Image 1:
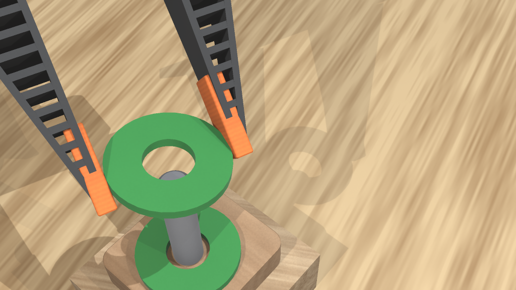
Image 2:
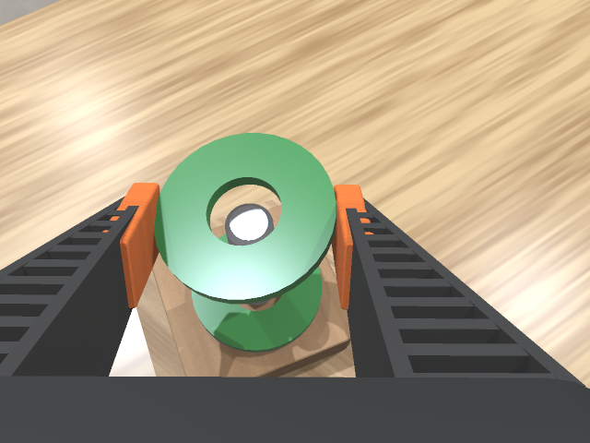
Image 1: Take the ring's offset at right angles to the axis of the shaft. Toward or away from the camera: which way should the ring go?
Toward the camera
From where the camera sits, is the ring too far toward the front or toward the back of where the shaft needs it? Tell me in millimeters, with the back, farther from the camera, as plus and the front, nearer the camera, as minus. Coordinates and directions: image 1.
+2 mm
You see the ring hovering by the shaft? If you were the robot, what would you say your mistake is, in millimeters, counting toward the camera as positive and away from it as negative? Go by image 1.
-2 mm
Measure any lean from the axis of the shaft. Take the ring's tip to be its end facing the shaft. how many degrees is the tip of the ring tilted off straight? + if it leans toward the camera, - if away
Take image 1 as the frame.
+2°
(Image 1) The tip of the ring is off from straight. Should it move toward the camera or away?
away
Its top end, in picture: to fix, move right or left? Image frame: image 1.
left
